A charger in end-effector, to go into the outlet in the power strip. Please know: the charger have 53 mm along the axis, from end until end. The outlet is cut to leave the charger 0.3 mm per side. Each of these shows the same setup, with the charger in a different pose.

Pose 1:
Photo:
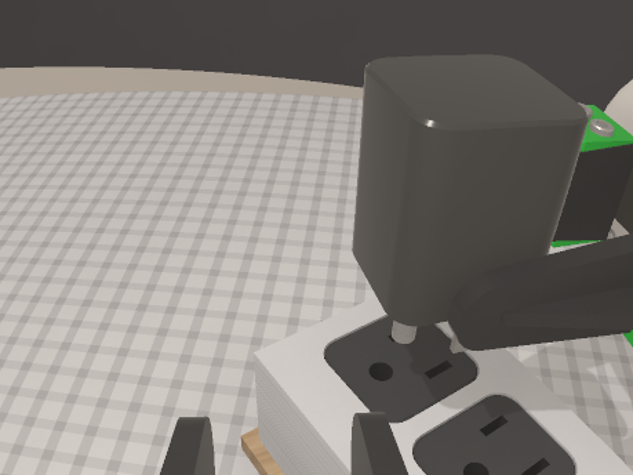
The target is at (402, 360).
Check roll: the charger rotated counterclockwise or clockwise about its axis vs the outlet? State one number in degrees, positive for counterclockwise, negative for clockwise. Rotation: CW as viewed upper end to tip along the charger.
-17
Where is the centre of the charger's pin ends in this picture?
(429, 331)
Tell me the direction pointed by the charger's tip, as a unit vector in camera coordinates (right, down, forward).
[0.02, 0.65, 0.76]

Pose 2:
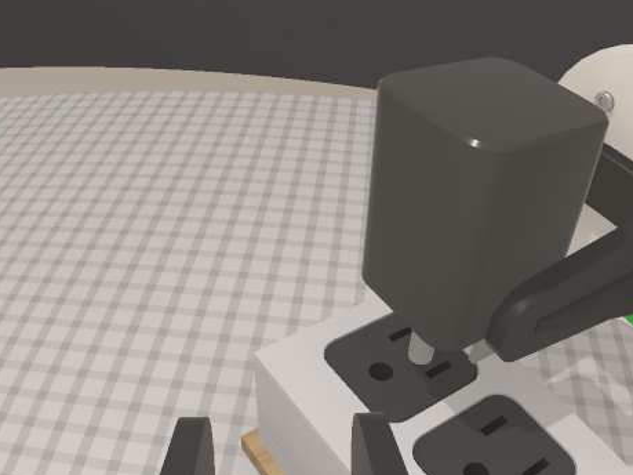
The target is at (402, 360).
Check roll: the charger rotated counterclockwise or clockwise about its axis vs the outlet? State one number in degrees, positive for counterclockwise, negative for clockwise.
-2
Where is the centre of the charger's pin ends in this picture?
(442, 346)
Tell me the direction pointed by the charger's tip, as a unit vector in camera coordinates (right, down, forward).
[0.02, 0.65, 0.76]

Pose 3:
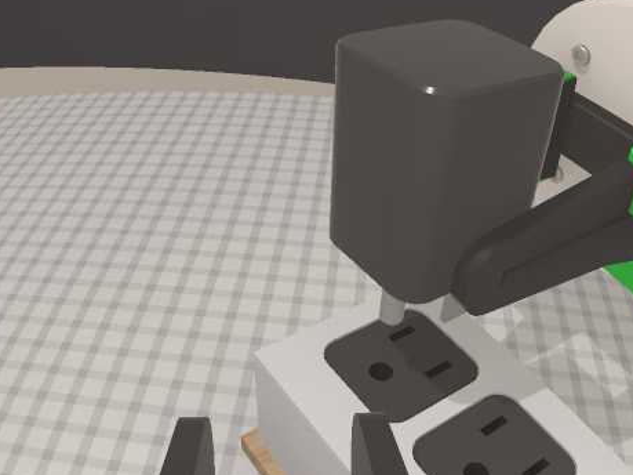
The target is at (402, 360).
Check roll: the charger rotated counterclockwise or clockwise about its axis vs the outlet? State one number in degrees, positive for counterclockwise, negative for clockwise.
0
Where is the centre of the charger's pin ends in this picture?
(413, 307)
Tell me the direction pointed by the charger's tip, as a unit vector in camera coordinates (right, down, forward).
[0.02, 0.65, 0.76]

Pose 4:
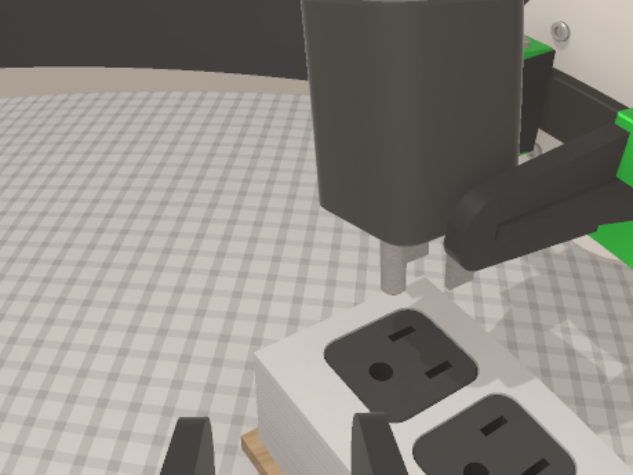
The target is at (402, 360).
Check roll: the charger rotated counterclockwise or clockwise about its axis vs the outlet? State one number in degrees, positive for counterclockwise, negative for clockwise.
0
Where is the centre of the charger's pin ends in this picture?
(416, 279)
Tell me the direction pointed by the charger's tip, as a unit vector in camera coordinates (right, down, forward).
[0.11, 0.77, 0.62]

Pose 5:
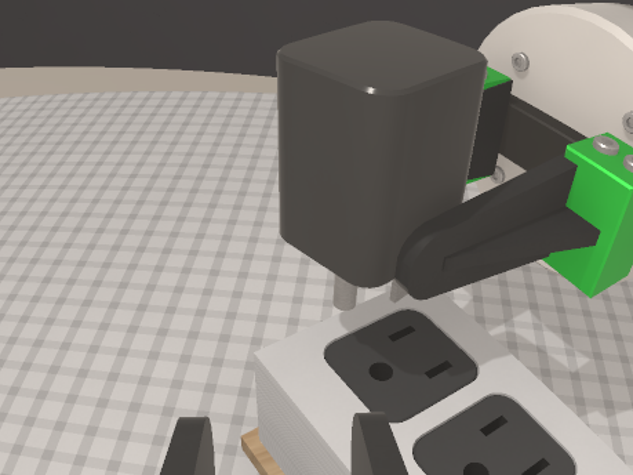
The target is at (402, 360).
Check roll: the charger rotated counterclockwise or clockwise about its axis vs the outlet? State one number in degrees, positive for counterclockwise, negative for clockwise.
+10
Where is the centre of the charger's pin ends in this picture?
(363, 291)
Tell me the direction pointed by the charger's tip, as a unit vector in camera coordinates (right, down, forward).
[0.02, 0.65, 0.76]

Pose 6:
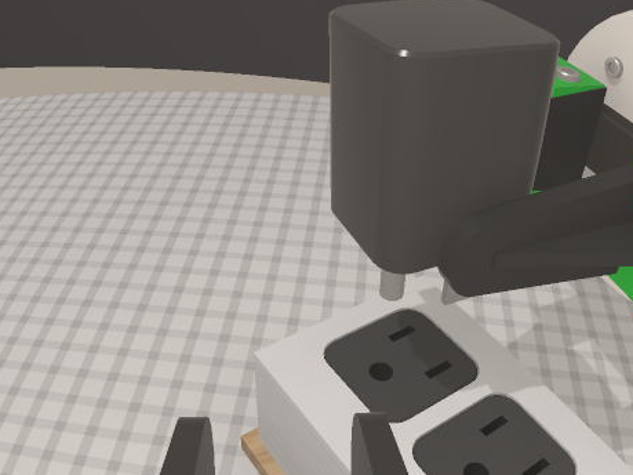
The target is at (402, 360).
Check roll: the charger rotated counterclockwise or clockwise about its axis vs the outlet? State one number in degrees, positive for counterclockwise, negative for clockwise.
-11
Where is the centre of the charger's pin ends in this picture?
(417, 287)
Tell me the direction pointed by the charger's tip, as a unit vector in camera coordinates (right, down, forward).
[0.06, 0.66, 0.75]

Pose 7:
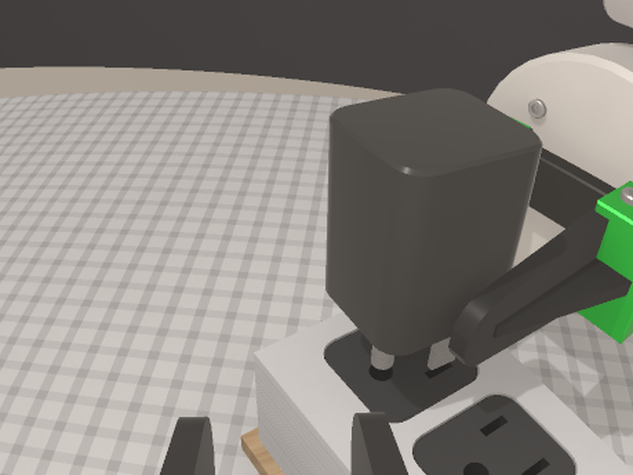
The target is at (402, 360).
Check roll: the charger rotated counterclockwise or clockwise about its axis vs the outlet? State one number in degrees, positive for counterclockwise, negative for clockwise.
-4
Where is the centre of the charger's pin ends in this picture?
(404, 353)
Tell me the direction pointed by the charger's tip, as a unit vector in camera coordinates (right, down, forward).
[0.03, 0.67, 0.74]

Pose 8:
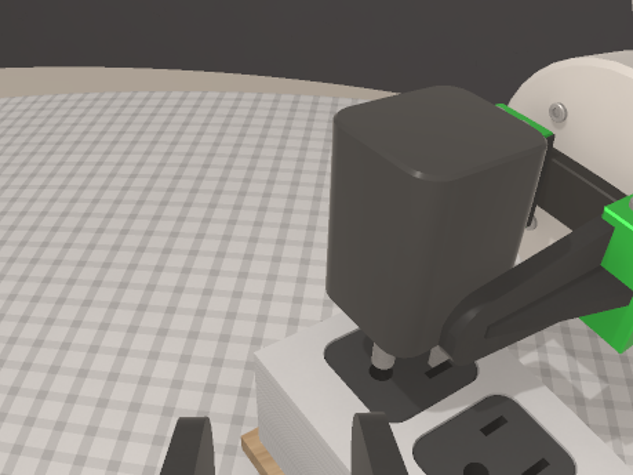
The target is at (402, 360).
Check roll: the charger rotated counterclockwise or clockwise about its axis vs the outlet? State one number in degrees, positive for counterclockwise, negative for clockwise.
0
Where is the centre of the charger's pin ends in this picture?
(404, 351)
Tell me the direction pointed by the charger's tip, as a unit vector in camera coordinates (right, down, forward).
[0.02, 0.65, 0.76]
